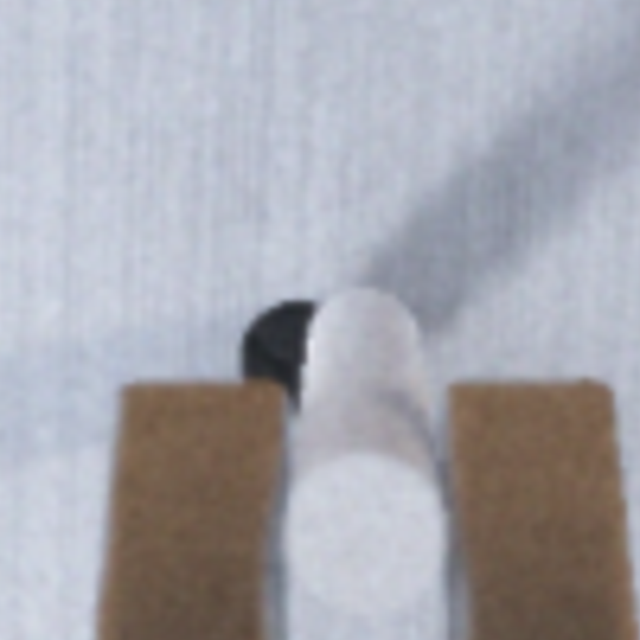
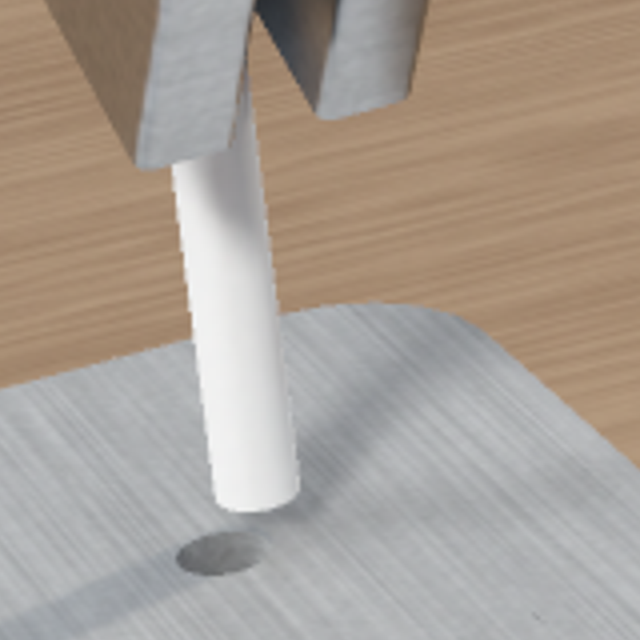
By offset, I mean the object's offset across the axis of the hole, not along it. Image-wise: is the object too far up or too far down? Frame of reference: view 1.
Too far up

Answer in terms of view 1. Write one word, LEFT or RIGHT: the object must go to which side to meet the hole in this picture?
LEFT

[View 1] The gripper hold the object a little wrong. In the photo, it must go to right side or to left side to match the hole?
Left side
